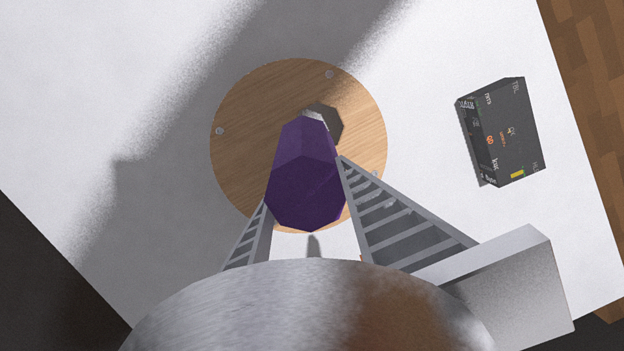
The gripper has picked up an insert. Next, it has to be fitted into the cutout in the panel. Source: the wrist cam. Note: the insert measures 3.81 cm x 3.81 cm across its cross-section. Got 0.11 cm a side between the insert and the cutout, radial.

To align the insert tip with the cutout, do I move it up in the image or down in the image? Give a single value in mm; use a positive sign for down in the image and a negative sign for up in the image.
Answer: -6.3
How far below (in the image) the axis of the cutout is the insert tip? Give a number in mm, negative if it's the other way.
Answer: 6.3
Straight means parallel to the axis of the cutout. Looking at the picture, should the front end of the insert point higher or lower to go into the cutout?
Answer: lower
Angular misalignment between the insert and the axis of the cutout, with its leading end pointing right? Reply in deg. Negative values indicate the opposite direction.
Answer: 1
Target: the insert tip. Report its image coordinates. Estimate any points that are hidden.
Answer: (305, 142)
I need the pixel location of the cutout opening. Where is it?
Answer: (318, 128)
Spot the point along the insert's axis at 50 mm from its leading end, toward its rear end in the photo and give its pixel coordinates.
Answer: (305, 167)
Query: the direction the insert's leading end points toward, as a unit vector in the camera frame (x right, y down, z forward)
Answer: [-0.03, -0.39, 0.92]
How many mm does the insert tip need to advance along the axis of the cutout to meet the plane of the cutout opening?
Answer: Can't tell exactly when looking along the axis: probably 21 to 48 mm. A side view would settle it.
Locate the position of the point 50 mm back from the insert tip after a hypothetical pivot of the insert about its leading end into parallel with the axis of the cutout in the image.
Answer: (306, 157)
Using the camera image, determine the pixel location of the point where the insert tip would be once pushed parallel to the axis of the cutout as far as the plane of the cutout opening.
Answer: (304, 135)
